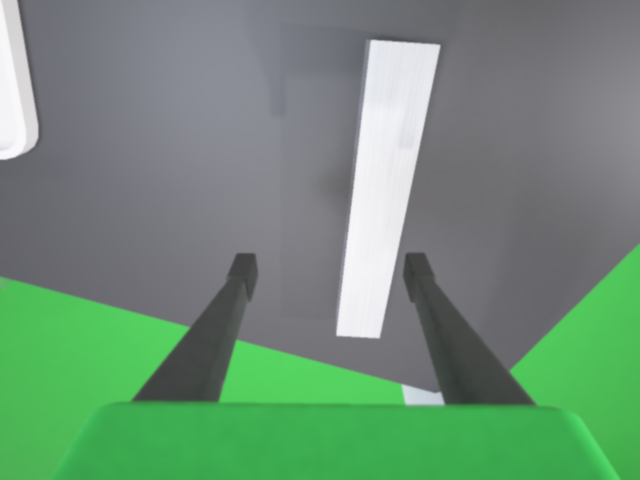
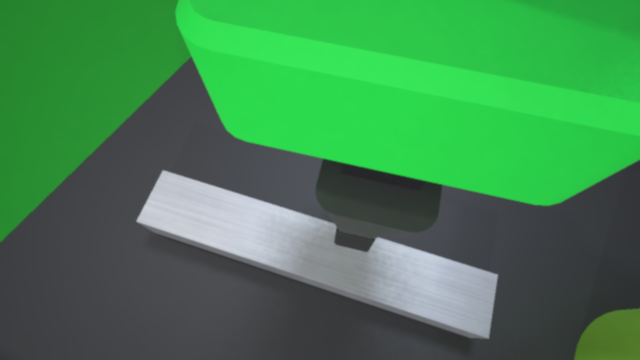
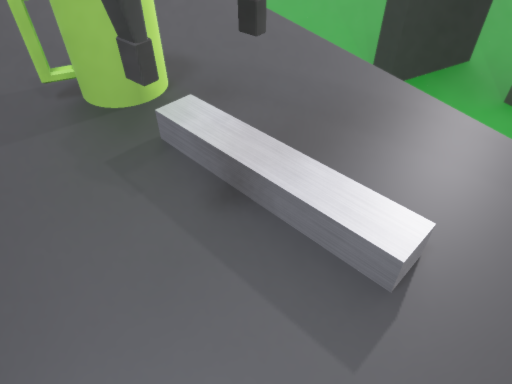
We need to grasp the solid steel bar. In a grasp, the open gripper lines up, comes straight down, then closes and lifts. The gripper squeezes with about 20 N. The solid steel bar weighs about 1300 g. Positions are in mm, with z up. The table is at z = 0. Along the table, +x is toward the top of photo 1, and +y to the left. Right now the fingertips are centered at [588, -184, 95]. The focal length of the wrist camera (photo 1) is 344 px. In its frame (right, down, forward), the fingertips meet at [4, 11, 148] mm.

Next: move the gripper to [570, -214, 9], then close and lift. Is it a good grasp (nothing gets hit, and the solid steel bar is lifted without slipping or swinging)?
Yes.
